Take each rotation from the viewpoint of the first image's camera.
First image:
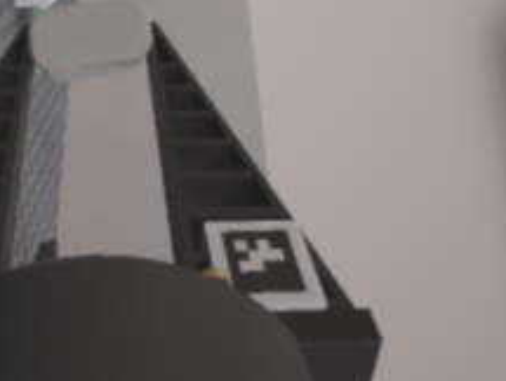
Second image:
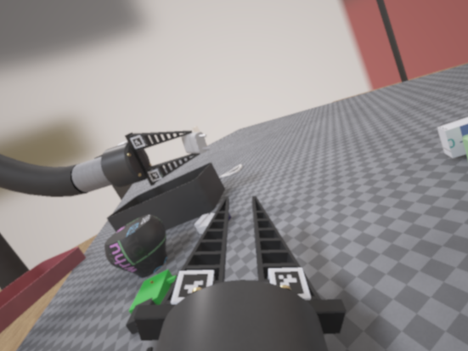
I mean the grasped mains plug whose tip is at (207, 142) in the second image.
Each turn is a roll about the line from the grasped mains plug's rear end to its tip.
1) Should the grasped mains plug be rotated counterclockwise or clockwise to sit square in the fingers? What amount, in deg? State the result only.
6° clockwise
